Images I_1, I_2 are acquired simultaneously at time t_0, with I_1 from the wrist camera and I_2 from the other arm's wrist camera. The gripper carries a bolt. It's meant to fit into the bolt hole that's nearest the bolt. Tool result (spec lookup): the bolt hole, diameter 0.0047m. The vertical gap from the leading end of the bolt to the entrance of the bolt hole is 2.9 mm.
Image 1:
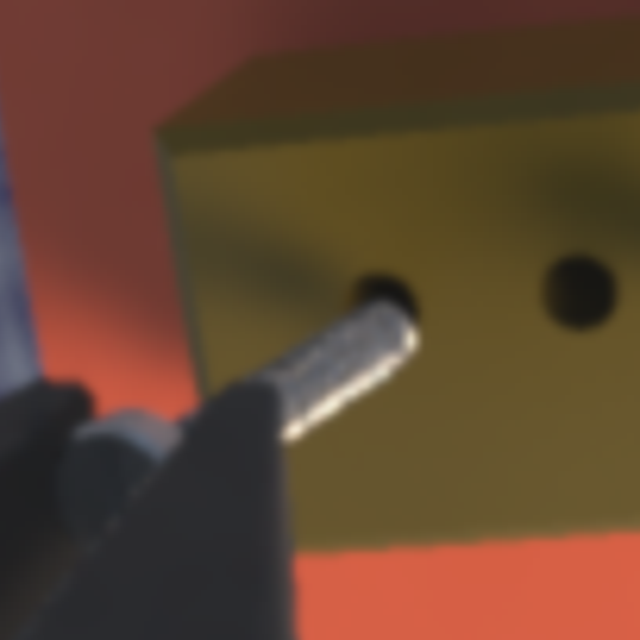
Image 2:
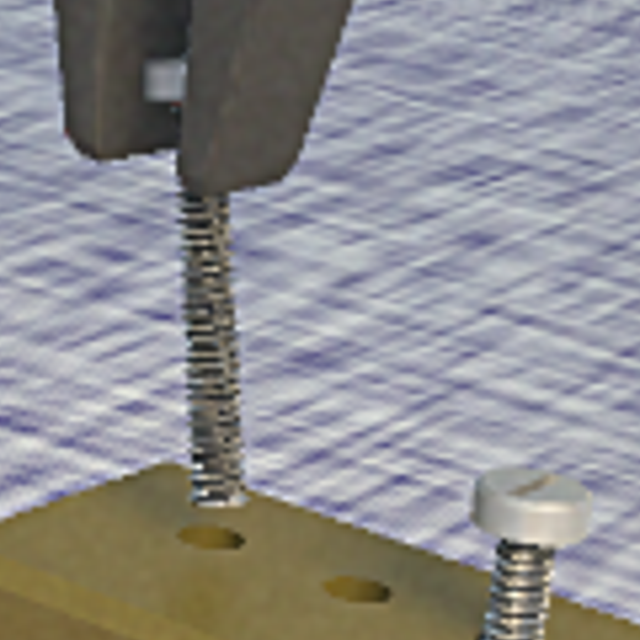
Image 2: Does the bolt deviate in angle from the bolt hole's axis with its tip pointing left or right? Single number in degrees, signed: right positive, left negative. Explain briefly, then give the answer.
Tip at [218, 503]
20 mm back along its center line: [205, 209]
If it were straight, that would be at [252, 219]
The difference has a component of 49.1 px left
At about 14.98 px/mm, that's 49.1 / 14.98 = 3.3 mm
Its tail end leans asin(3.3 / 20) = 9° that way, so its tip points right
Answer: 9
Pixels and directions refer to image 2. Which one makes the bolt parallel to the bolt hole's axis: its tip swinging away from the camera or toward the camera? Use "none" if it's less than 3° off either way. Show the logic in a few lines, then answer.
If it were straight, the bolt would be seen about 70° from end-on
It's seen about 80° from end-on
Its tail end leans 80 - 70 = 10° away from the camera, so its tip points toward the camera
Answer: away
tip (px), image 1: [384, 334]
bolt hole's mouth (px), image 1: [380, 310]
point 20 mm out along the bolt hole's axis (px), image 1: [305, 423]
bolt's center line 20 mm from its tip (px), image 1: [219, 437]
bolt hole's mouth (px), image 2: [211, 537]
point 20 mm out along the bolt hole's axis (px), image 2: [244, 257]
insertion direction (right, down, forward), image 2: [-0.11, 0.96, 0.25]
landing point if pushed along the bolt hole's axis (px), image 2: [214, 542]
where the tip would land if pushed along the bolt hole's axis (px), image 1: [393, 319]
